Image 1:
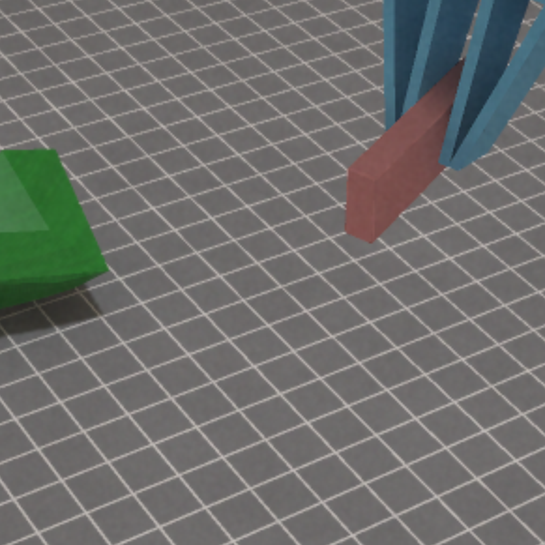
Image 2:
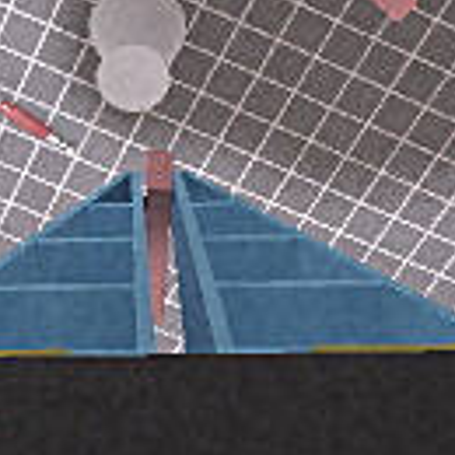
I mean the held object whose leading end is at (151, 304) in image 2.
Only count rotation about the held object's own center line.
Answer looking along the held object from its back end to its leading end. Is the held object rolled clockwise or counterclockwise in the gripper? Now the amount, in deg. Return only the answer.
3° clockwise
